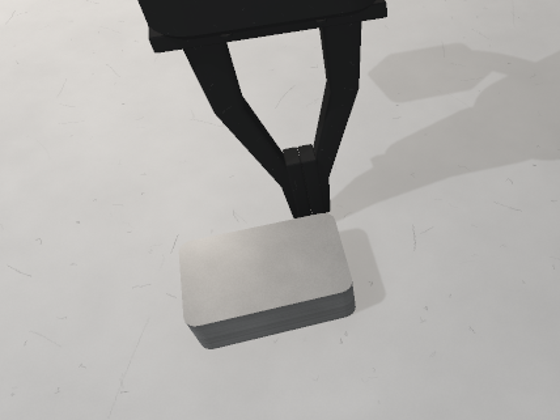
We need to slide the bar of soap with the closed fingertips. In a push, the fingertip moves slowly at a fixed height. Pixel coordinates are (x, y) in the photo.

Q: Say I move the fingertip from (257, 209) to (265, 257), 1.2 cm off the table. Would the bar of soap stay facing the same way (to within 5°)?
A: Yes
